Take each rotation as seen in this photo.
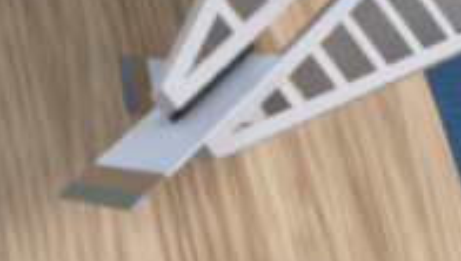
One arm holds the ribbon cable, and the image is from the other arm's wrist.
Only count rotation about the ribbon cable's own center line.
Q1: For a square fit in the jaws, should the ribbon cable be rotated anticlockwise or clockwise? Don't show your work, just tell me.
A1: Anticlockwise
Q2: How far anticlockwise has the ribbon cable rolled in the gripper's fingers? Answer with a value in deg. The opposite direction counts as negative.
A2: -26.5
